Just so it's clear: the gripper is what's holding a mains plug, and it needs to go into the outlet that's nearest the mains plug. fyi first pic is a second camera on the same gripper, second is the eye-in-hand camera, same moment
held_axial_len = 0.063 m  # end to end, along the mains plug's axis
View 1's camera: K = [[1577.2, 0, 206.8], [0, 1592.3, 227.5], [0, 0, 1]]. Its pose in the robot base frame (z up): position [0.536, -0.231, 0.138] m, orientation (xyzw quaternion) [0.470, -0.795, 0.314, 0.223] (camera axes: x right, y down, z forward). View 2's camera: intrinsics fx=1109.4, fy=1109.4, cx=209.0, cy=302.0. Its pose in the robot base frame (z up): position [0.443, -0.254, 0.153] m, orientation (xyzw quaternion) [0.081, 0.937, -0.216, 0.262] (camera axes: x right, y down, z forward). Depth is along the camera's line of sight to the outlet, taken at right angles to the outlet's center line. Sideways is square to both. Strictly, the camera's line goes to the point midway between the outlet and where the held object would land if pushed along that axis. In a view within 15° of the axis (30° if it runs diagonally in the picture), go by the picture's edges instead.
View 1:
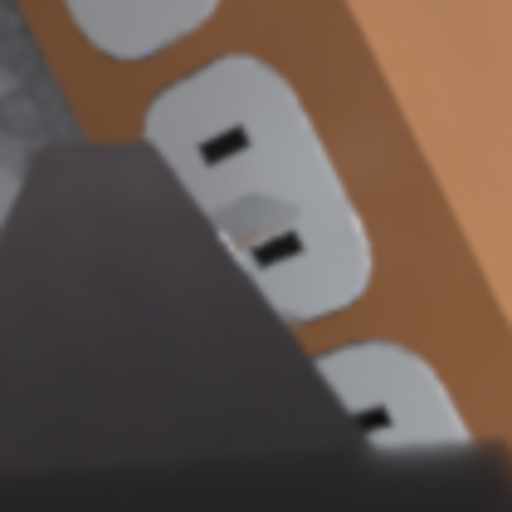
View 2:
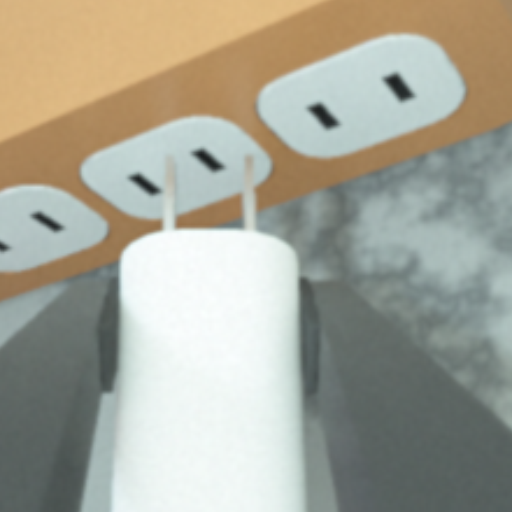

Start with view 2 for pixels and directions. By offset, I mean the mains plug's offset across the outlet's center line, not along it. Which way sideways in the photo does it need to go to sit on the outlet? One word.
left
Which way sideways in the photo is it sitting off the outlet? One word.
right
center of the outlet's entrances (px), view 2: [176, 172]
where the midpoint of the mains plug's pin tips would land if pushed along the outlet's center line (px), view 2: [209, 156]
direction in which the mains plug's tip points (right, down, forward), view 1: [0.63, -0.32, 0.70]
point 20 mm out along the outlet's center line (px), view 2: [179, 277]
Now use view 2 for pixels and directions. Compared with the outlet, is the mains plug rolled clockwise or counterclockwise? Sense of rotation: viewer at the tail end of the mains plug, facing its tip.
clockwise
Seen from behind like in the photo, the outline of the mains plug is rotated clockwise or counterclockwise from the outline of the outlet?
clockwise
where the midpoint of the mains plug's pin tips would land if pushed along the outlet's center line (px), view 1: [286, 253]
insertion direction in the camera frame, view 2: [-0.04, -0.89, 0.45]
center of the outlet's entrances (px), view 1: [250, 198]
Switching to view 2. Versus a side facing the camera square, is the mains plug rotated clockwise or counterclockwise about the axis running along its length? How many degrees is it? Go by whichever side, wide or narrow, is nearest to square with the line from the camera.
0°
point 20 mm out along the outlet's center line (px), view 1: [134, 267]
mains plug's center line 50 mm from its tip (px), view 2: [209, 458]
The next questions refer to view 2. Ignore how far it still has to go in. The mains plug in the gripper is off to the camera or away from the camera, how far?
To the camera, 4.6 mm.
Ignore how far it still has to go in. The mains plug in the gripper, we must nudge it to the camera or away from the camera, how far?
Away from the camera, 4.6 mm.
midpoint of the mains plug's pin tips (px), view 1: [278, 258]
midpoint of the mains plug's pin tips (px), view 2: [209, 163]
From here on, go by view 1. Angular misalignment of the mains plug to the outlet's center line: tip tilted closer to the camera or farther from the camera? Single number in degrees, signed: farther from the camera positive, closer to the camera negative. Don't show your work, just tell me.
0
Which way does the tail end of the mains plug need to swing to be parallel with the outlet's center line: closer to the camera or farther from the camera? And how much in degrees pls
0°
